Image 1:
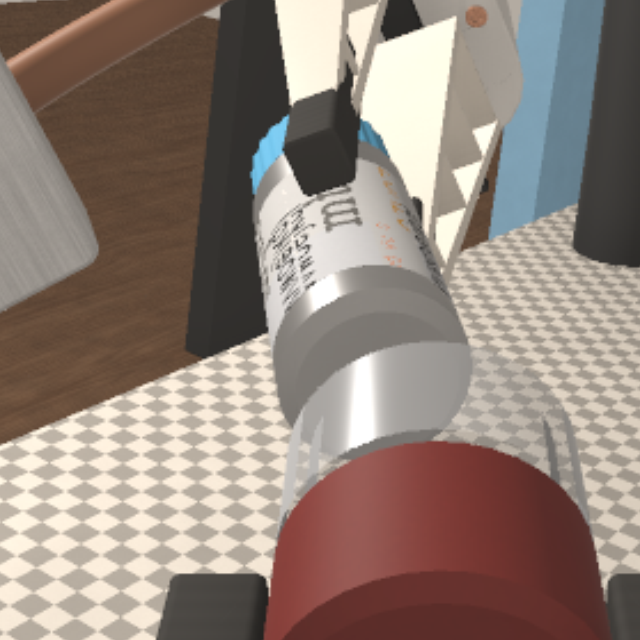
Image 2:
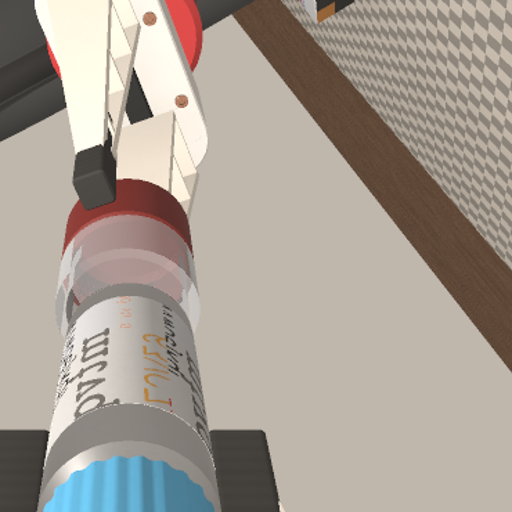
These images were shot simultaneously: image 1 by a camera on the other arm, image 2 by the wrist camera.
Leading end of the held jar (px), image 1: (378, 385)
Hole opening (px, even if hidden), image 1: (432, 464)
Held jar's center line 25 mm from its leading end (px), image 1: (350, 282)
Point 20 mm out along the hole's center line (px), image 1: (430, 349)
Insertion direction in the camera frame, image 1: [0.02, 0.35, -0.93]
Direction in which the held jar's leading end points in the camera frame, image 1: [0.19, 0.29, -0.94]
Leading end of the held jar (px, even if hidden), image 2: (129, 337)
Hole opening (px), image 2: (127, 311)
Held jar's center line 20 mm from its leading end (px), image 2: (129, 397)
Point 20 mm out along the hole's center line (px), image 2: (127, 377)
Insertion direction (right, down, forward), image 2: [0.00, -0.36, 0.93]
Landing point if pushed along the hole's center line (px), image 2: (129, 283)
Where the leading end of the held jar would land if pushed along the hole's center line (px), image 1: (374, 486)
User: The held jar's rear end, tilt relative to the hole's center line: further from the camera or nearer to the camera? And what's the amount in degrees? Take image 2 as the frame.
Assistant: Nearer, 10.4 degrees
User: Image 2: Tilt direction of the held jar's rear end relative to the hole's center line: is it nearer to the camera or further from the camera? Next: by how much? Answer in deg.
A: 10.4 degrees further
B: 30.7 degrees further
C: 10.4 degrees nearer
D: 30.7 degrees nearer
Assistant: C
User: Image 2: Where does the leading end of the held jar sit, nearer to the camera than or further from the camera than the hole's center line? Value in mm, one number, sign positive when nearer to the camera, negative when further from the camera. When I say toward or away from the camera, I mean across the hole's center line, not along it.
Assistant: 7
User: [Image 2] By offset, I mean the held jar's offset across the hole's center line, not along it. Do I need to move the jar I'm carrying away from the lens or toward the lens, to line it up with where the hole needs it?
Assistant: I need to move it away from the lens.
